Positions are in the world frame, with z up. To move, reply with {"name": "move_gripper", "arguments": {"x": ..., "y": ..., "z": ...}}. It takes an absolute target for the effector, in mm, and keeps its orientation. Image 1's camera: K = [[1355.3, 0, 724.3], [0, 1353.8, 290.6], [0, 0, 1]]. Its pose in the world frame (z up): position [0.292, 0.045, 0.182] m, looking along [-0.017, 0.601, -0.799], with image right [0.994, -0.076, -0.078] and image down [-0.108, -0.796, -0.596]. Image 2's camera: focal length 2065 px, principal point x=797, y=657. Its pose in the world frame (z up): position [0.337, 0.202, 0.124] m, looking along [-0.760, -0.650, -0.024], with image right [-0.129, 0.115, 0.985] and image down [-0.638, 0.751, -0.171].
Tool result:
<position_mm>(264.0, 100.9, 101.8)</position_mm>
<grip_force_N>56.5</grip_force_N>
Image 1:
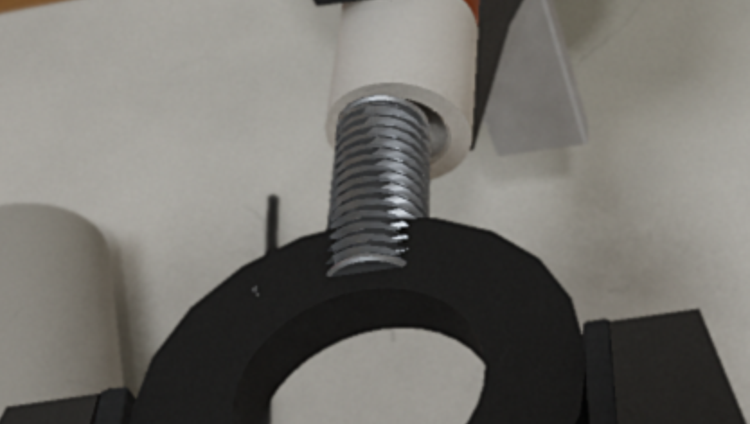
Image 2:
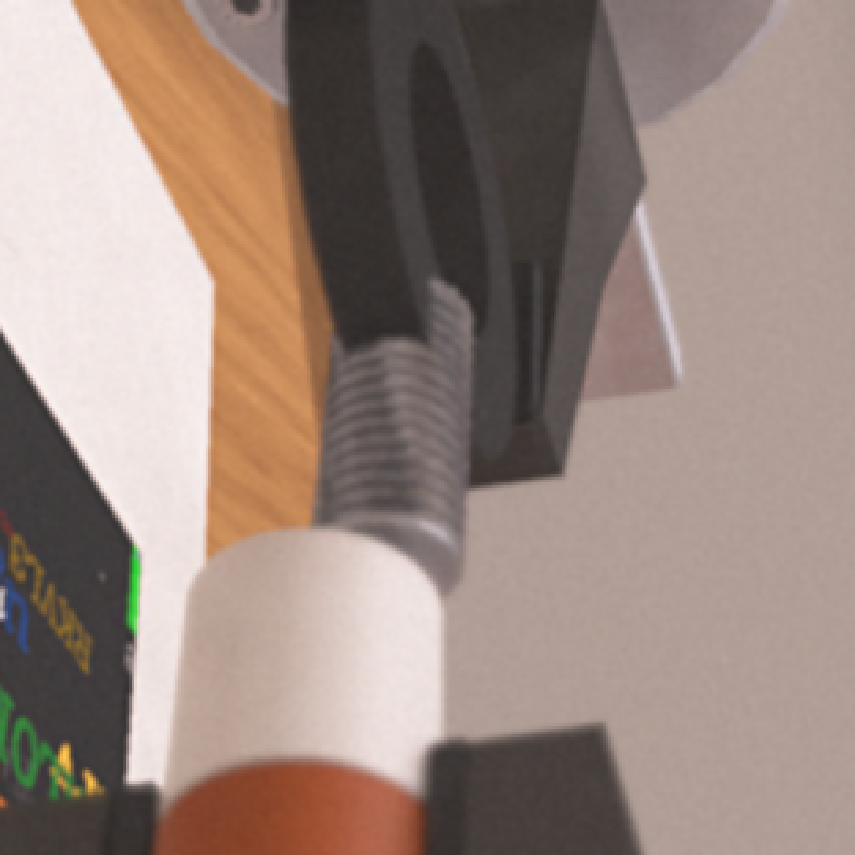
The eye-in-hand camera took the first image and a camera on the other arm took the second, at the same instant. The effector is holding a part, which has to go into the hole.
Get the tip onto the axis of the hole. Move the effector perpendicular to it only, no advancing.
{"name": "move_gripper", "arguments": {"x": 264.1, "y": 100.9, "z": 98.2}}
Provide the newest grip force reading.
56.5 N
